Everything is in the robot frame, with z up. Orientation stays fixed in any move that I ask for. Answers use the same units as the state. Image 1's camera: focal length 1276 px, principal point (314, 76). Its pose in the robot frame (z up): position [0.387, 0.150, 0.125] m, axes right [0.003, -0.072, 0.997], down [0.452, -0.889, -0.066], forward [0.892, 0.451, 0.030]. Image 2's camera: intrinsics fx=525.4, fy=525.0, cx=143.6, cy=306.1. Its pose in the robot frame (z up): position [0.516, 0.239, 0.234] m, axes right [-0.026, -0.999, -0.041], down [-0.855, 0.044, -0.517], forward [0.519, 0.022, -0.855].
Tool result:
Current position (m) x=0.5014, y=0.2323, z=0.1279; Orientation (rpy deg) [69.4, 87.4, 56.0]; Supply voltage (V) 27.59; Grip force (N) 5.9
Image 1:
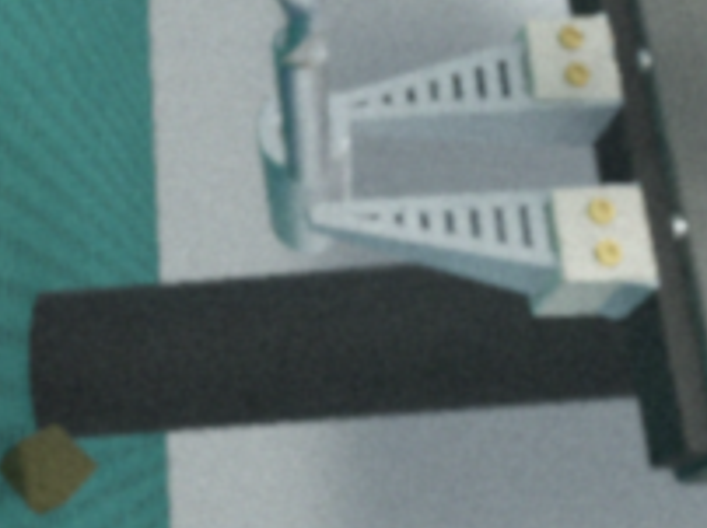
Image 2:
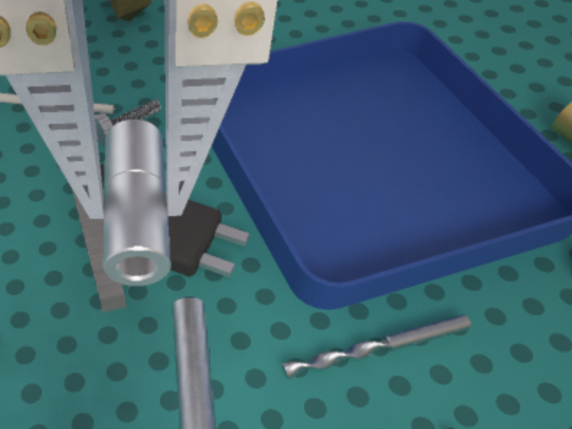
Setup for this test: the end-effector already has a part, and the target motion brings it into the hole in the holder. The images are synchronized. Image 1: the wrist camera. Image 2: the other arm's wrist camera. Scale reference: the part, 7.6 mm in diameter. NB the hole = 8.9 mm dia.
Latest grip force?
5.9 N
